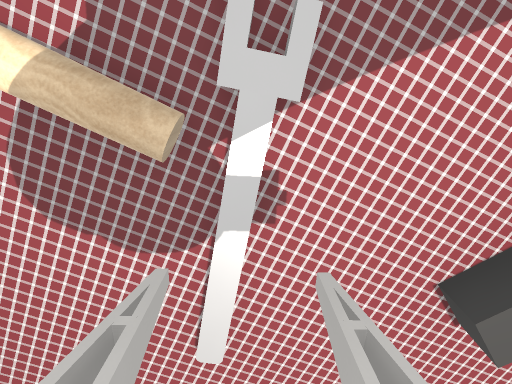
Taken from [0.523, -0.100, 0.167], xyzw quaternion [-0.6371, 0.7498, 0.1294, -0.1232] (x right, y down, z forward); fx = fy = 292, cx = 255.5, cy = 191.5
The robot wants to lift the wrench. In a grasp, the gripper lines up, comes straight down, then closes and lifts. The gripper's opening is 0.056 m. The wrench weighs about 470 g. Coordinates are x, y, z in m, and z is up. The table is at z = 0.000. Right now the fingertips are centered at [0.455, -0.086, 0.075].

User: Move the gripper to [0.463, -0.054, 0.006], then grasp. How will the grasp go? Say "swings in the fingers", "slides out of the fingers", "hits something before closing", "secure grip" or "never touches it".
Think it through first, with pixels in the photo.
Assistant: Open fingertips: [143, 199] and [238, 203]
Their height above the table: 0.006 m
Way in: a finger hits the wrench at [238, 201].
Answer: hits something before closing

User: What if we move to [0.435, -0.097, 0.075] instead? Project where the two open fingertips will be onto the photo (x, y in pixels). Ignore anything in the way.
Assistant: [209, 312] and [348, 315]

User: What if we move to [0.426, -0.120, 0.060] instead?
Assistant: [267, 297] and [388, 300]

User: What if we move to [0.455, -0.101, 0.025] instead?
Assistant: [221, 214] and [324, 217]

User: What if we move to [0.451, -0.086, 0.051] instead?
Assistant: [184, 250] and [306, 253]
